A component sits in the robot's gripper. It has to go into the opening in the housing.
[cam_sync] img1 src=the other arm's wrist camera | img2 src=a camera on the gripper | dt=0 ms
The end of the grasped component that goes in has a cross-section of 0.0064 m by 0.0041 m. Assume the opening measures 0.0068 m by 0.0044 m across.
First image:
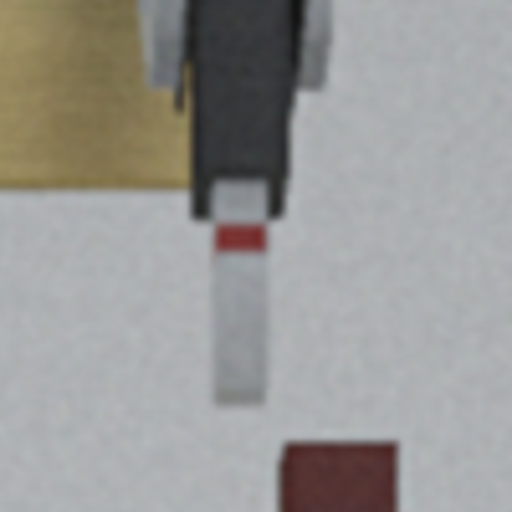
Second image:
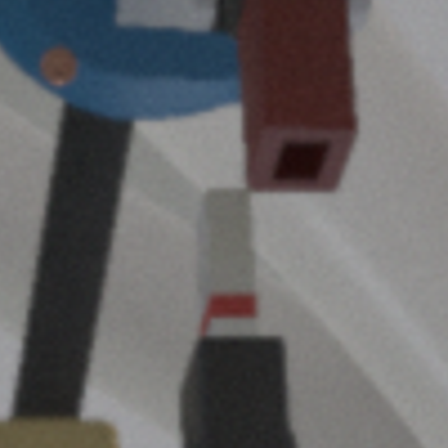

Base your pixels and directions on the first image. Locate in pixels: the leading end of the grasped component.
(240, 398)
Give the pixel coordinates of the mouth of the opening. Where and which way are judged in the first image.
(335, 455)
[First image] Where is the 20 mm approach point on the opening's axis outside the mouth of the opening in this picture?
(333, 205)
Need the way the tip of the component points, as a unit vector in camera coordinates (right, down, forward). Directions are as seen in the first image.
[0.00, 0.99, -0.10]
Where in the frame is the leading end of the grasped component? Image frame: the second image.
(222, 205)
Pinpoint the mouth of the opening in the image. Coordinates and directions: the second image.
(300, 161)
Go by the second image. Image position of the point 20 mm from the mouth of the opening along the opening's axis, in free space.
(313, 359)
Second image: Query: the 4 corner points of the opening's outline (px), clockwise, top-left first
(282, 141), (331, 142), (317, 181), (270, 180)
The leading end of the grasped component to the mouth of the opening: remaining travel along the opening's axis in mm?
4 mm
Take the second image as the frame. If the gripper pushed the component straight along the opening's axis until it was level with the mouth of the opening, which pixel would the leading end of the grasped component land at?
(220, 162)
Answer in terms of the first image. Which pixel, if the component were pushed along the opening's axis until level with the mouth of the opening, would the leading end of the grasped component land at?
(240, 455)
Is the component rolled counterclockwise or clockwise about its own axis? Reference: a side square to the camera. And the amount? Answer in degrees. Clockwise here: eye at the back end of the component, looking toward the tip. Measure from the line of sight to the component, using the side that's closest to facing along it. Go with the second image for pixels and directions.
Hard to tell from this view: somewhere between 29° clockwise and 0°. A closer look or another angle would help.
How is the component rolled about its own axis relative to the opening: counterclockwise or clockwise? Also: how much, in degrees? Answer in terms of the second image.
Unclear from this view: somewhere between 16° clockwise and 12° counterclockwise. I'd look again from closer, or from another side.
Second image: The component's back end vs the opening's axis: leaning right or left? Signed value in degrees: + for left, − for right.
0
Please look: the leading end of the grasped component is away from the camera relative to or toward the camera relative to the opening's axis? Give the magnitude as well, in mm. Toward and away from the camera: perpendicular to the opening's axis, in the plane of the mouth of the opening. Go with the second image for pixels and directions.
1 mm toward
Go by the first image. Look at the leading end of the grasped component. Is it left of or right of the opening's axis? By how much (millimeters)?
7 mm left
